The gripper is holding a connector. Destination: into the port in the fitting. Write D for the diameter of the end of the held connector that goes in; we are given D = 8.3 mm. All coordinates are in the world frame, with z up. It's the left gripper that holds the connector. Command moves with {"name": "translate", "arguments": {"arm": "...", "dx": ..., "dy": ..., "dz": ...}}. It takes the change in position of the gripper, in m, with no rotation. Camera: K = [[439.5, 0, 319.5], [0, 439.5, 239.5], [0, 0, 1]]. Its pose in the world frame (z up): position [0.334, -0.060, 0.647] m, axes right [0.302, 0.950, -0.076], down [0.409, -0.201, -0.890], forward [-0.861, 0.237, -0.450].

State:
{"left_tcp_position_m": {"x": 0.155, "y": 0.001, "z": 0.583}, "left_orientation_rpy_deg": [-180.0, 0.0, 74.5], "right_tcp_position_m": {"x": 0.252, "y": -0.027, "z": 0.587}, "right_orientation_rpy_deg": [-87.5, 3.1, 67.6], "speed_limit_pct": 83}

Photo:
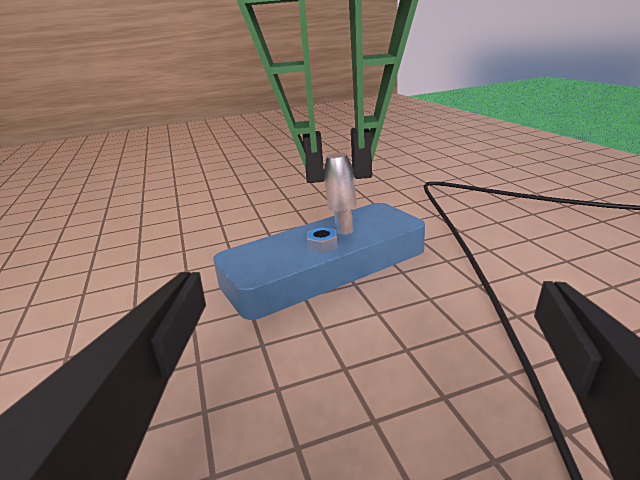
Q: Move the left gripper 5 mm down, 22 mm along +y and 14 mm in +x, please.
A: {"name": "translate", "arguments": {"arm": "left", "dx": 0.014, "dy": 0.022, "dz": -0.005}}
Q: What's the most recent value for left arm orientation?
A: [-180.0, 0.0, 74.5]
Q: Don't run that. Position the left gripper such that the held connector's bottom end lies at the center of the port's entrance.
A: {"name": "translate", "arguments": {"arm": "left", "dx": -0.014, "dy": -0.008, "dz": -0.005}}
